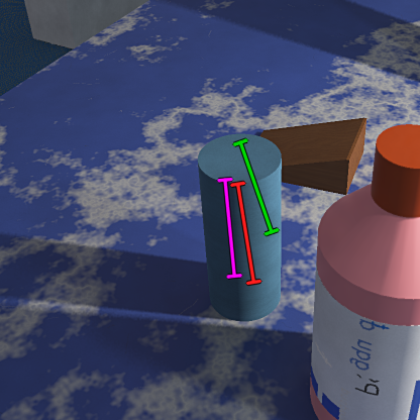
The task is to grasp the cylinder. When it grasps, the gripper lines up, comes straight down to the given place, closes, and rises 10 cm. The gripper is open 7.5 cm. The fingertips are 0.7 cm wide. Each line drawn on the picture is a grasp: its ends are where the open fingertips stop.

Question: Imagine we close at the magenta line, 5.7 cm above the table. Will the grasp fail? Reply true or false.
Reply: false
